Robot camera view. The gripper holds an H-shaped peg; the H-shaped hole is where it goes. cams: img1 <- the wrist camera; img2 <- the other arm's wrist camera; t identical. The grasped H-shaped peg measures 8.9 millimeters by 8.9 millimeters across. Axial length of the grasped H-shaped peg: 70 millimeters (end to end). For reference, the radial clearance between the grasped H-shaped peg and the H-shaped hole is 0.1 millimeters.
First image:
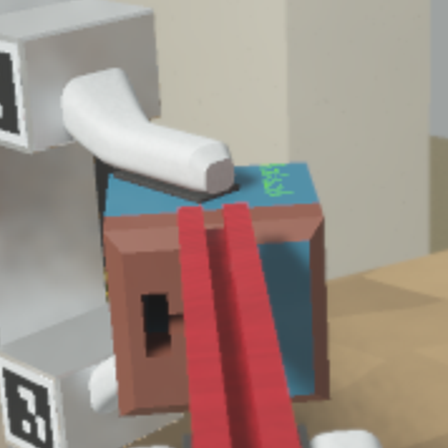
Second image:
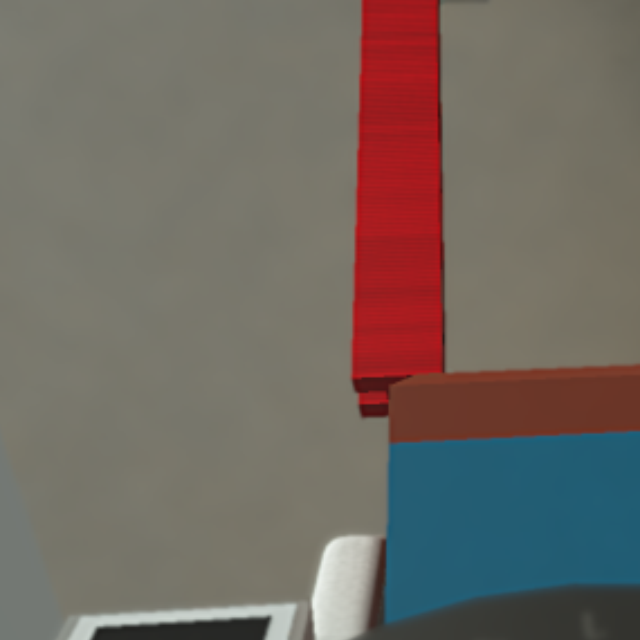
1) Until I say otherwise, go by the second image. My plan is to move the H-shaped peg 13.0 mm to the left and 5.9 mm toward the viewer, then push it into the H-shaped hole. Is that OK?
Not yet. That move goes the wrong way. Move the H-shaped peg 13.0 mm to the right and 5.9 mm toward the viewer. Then guide it straight in.
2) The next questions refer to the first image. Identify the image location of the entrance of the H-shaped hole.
[178, 323]
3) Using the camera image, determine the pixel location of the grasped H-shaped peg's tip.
[214, 237]
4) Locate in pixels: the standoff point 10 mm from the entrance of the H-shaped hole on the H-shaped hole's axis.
[179, 356]
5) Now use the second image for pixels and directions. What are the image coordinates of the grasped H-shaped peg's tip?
[400, 396]
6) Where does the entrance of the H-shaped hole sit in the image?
[531, 400]
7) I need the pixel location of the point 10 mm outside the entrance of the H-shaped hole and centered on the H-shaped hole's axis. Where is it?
[527, 312]
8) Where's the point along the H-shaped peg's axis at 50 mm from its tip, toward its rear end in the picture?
[402, 35]
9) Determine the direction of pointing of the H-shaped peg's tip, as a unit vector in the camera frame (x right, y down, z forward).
[0.09, 0.84, -0.53]
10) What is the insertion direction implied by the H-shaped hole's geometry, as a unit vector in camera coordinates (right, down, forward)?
[0.08, 0.85, -0.52]
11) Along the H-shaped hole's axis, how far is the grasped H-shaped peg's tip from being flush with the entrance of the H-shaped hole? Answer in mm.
3.8 mm
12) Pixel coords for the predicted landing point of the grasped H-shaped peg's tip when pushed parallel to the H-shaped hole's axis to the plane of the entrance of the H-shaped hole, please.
[399, 430]
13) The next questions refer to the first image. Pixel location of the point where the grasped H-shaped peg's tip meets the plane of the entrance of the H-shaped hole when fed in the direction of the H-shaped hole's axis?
[213, 227]
